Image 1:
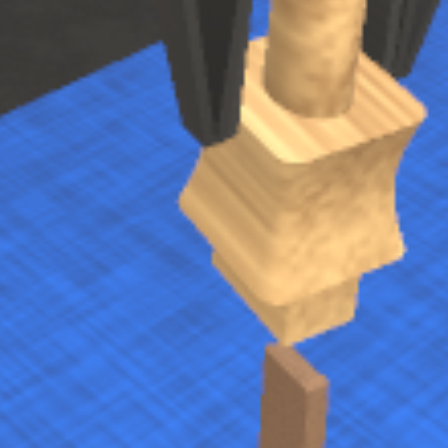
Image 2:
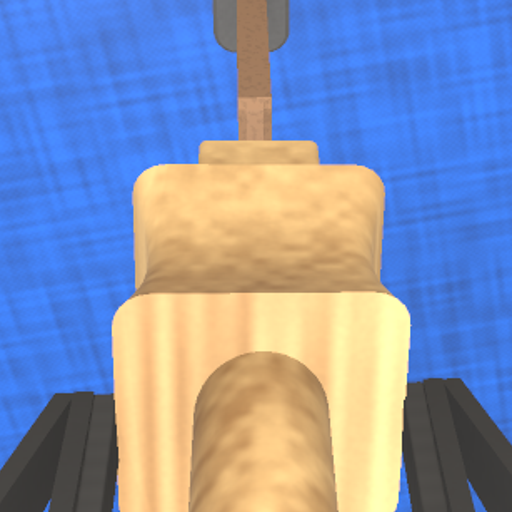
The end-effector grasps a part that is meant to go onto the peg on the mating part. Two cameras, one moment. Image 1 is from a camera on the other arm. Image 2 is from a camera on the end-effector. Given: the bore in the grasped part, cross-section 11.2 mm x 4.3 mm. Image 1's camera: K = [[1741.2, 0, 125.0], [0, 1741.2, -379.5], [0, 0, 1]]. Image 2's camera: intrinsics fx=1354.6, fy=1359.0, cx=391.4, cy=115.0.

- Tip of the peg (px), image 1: (296, 360)
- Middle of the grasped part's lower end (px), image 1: (281, 290)
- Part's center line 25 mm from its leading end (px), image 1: (298, 155)
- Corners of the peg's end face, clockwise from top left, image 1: (265, 343), (285, 334), (328, 377), (308, 386)
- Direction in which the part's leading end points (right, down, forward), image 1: [-0.07, 0.93, 0.36]
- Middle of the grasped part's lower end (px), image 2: (257, 218)
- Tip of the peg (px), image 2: (255, 141)
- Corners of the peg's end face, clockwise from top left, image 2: (238, 102), (270, 102), (271, 178), (240, 179)
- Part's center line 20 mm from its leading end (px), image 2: (259, 315)
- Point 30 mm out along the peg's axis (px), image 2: (260, 293)
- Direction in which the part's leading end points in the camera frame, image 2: [-0.10, -0.42, 0.90]
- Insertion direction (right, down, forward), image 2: [-0.10, -0.49, 0.87]
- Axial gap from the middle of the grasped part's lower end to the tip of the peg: 10 mm
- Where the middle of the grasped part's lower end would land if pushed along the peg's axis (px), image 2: (256, 173)
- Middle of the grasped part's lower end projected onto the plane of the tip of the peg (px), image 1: (278, 342)

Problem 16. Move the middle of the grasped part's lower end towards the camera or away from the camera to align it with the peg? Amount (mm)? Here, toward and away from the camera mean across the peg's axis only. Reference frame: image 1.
3 mm towards

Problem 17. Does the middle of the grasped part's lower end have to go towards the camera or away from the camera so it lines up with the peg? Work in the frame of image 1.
Towards

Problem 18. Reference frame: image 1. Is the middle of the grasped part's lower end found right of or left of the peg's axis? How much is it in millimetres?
3 mm left

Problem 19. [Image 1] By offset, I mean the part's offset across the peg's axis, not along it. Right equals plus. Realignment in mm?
3 mm

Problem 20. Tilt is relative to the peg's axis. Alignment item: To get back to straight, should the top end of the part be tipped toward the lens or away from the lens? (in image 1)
The top end should be tipped 3° away from the lens.

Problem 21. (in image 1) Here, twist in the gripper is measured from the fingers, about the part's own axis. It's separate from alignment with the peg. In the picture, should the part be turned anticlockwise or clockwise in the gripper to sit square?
anticlockwise
